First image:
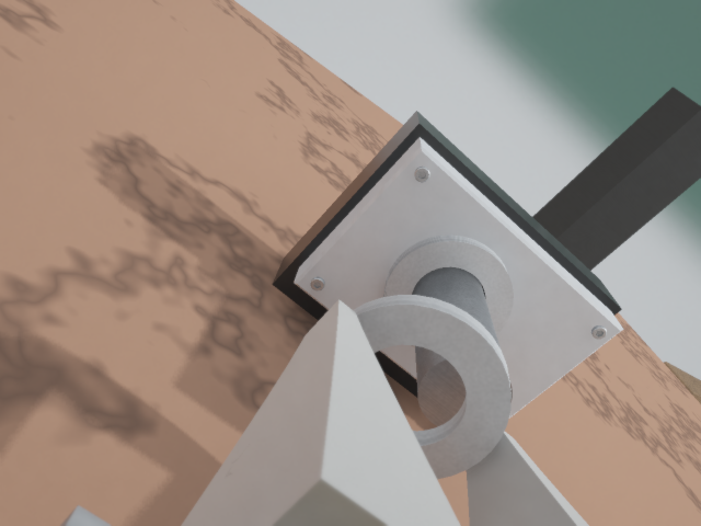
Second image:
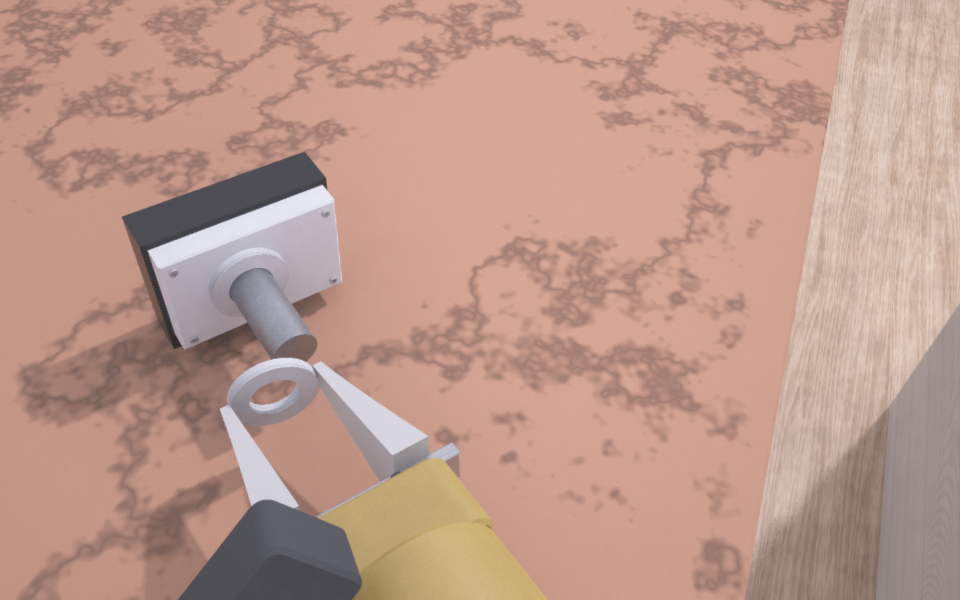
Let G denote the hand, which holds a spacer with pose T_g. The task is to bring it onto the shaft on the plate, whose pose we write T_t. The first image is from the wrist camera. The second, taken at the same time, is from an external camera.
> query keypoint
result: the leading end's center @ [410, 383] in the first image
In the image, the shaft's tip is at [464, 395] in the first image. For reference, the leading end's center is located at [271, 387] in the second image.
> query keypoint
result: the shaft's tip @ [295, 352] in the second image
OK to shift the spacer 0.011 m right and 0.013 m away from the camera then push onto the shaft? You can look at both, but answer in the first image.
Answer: Not yet. Swing the spacer's rear end 6 degrees right and 6 degrees away from the camera, pivoting on its leading end. Then make that move, and guide it straight on.
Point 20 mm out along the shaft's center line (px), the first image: [475, 458]
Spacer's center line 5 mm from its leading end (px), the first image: [408, 396]
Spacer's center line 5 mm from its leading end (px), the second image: [275, 396]
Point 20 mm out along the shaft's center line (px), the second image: [316, 383]
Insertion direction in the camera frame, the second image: [-0.56, -0.64, 0.53]
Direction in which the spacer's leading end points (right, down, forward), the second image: [-0.43, -0.69, 0.58]
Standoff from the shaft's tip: 0.012 m
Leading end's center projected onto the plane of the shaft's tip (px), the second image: [259, 368]
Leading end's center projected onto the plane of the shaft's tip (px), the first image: [409, 349]

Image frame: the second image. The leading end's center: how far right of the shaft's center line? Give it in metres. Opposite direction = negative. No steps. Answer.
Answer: -0.017

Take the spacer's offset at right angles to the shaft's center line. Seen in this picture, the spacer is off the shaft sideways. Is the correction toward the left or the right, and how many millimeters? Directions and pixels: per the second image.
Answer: Toward the right, 17 mm
